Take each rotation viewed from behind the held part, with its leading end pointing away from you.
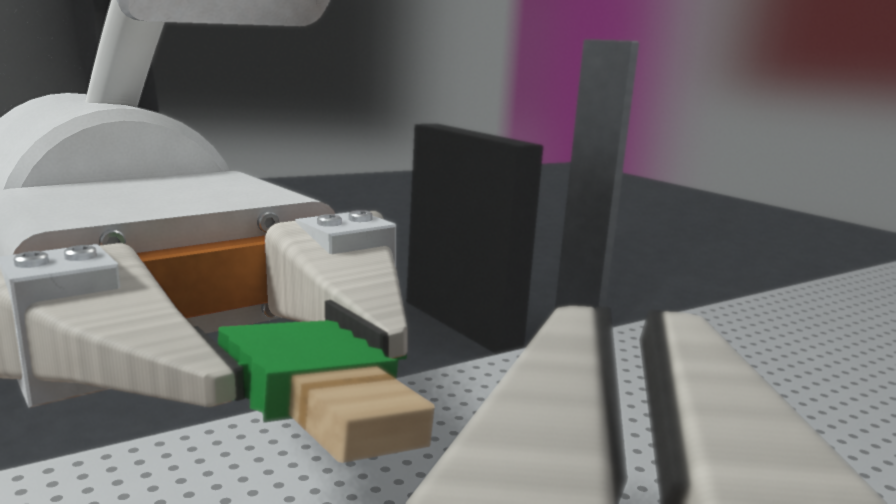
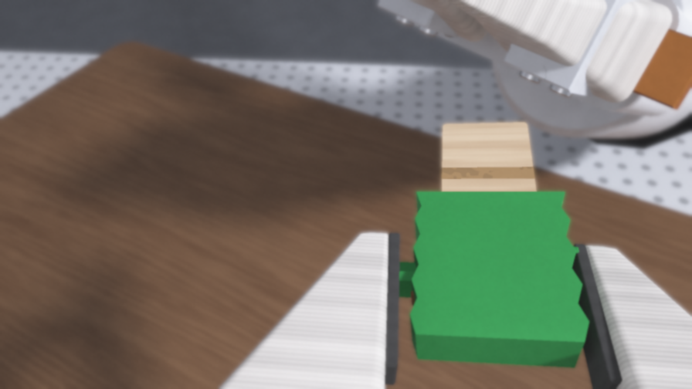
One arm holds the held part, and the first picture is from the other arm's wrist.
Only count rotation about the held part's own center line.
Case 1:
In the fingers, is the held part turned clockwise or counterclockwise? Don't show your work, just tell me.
Counterclockwise
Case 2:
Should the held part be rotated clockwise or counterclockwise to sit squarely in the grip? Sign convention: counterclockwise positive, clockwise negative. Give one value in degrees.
-7.5
